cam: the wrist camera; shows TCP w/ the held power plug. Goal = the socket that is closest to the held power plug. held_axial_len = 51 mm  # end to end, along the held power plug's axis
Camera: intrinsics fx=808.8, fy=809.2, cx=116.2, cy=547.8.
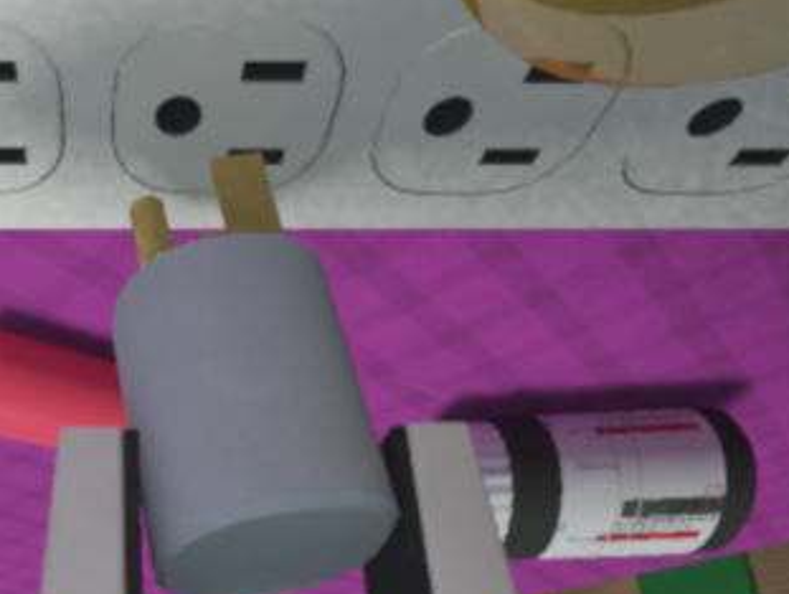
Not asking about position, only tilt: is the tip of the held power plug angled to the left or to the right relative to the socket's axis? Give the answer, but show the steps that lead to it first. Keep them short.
Tip at x=190, y=202
50 mm back along its center line: x=271, y=547
If it were straight, that would be at x=210, y=559
The difference has a component of 61.5 px to the right
At about 9.27 px/mm, that's 61.5 / 9.27 = 6.6 mm
Its rear end leans asin(6.6 / 50) = 8° that way, so its tip points to the left
So: Left
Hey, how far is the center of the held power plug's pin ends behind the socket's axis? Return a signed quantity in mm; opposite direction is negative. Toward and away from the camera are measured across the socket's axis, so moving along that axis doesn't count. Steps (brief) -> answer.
Tip at x=190, y=202, socket at x=224, y=116
Gap along the axis ≈ 8.0 mm
Pushed straight in, it lands at x=187, y=155
Its miss has a component of 33.8 px away from the viewer
Scale that way ≈ 6.2 px/mm
Offset = 33.8 / 6.2 = 5.5 mm
So: +5.5
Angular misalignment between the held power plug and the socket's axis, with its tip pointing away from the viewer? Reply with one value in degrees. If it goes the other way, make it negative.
+1
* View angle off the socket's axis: 42°
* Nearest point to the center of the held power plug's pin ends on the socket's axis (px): x=227, y=164
